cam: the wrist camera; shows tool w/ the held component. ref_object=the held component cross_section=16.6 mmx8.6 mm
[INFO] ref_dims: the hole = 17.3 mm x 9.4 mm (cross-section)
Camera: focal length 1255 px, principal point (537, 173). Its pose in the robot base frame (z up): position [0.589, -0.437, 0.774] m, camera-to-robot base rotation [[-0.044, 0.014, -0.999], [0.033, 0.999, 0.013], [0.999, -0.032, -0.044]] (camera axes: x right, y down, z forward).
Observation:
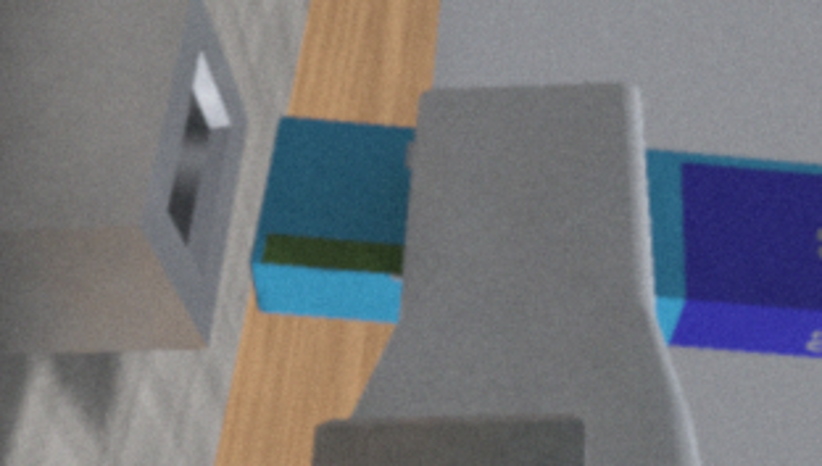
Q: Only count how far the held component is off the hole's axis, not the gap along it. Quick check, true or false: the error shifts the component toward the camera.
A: True
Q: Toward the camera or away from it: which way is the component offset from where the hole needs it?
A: Toward
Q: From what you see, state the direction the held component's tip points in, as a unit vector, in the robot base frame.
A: [0.10, -0.12, -0.99]
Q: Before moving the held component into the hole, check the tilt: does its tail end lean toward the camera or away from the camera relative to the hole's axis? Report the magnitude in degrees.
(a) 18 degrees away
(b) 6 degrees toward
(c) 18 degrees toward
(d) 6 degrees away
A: d
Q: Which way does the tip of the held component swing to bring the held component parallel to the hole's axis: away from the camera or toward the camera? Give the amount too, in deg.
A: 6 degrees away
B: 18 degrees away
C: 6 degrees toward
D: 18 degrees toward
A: A
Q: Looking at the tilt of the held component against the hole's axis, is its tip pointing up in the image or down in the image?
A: Up
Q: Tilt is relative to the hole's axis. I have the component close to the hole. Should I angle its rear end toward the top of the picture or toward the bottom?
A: Top
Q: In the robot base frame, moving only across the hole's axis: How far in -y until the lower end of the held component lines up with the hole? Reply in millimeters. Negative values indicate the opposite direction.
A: +5
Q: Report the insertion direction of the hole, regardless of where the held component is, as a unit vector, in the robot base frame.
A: [0.00, 0.00, -1.00]
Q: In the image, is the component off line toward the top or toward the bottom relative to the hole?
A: Toward the bottom
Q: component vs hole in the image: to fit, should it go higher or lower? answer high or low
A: high
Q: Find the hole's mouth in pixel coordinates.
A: (201, 164)
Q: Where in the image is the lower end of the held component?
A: (267, 212)
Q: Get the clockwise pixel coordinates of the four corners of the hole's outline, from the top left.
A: (202, 73), (224, 127), (200, 256), (175, 206)
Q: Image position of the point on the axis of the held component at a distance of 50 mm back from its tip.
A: (791, 257)
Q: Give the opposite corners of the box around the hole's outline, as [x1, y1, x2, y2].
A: [175, 73, 224, 256]
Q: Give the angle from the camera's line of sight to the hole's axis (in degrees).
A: 73 degrees
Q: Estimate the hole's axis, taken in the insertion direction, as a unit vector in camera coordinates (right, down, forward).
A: [-1.00, 0.03, 0.04]
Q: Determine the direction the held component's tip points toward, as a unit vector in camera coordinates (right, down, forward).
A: [-0.99, -0.09, -0.06]
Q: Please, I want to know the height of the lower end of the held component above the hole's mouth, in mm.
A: 11 mm
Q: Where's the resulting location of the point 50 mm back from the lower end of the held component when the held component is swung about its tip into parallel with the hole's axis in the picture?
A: (804, 195)
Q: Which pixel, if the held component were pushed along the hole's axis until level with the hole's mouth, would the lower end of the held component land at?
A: (152, 215)
